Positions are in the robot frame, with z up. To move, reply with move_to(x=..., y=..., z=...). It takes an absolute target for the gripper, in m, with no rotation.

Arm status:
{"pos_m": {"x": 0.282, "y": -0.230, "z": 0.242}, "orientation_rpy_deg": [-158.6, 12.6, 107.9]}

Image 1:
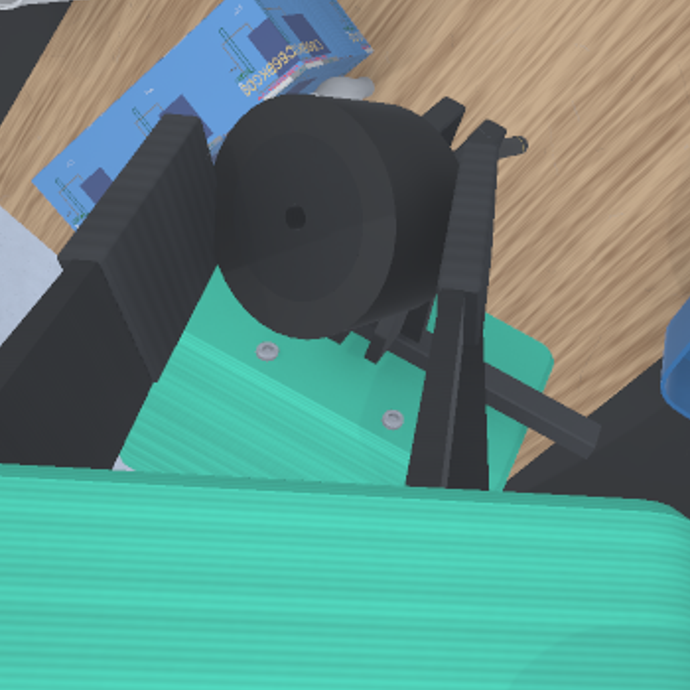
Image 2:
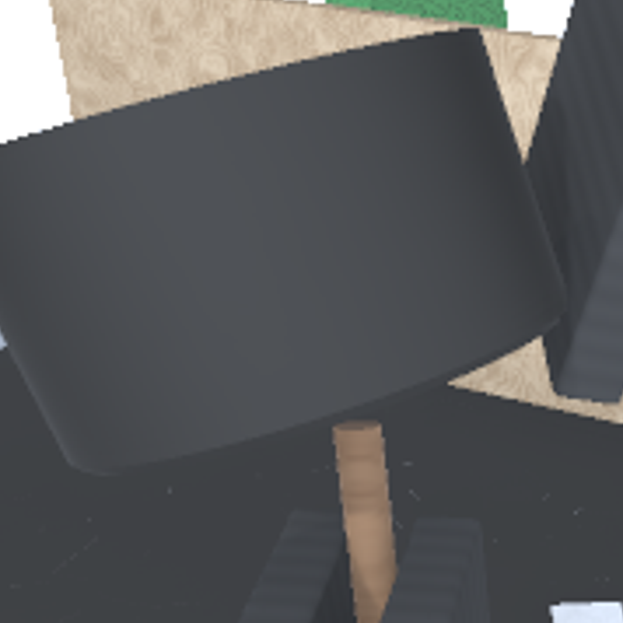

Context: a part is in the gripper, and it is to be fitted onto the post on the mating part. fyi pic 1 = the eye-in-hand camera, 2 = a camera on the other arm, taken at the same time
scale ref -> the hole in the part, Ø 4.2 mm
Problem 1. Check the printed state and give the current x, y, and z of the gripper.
{"x": 0.282, "y": -0.230, "z": 0.242}
